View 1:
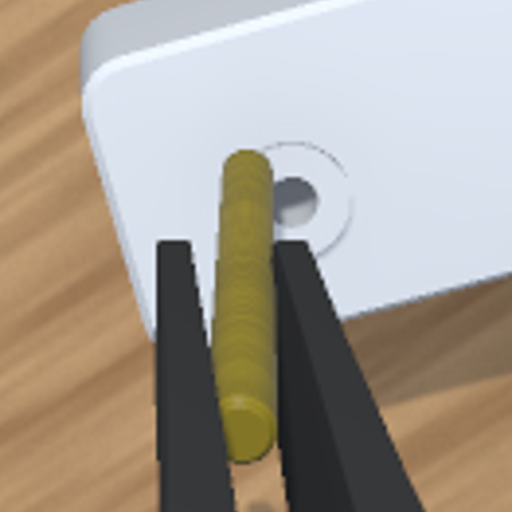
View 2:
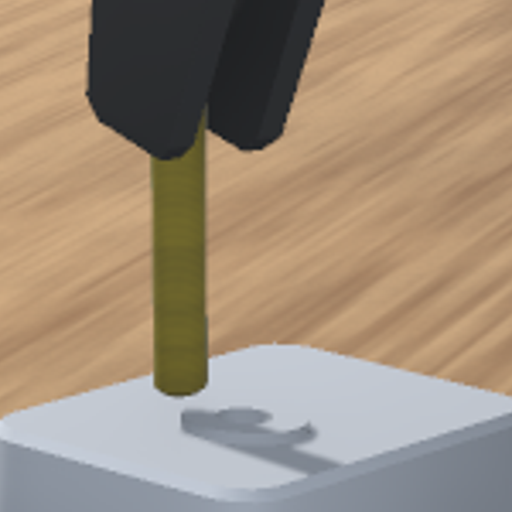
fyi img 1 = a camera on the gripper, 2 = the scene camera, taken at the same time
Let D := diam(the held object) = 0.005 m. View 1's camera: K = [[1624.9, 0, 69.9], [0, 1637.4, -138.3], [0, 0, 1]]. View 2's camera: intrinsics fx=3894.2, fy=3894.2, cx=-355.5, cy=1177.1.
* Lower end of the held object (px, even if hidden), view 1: (247, 171)
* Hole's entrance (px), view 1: (291, 202)
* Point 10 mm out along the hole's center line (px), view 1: (306, 241)
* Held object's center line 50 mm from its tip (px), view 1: (241, 426)
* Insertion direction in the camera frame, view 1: [0.00, -0.16, 0.99]
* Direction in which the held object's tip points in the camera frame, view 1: [0.12, -0.16, 0.98]
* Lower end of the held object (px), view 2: (180, 390)
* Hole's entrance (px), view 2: (245, 415)
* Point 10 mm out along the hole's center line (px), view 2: (254, 310)
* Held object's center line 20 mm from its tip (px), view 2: (178, 179)
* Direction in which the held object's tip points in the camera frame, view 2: [0.08, 0.86, 0.50]
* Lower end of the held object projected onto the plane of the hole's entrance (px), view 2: (179, 410)
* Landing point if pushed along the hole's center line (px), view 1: (245, 164)
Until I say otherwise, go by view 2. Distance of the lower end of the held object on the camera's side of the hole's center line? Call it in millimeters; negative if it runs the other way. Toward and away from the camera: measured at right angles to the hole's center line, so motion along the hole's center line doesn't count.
0
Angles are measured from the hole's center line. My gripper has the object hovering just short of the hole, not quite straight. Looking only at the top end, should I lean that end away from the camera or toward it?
Away from the camera.
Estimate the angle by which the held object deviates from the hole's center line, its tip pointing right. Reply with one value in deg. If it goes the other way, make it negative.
5
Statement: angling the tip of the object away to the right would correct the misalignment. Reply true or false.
false
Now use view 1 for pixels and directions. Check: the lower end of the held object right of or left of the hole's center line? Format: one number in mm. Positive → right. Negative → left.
-3
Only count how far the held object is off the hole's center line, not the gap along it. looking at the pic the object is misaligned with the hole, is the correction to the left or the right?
to the right
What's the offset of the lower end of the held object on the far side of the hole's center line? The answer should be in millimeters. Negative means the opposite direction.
-5
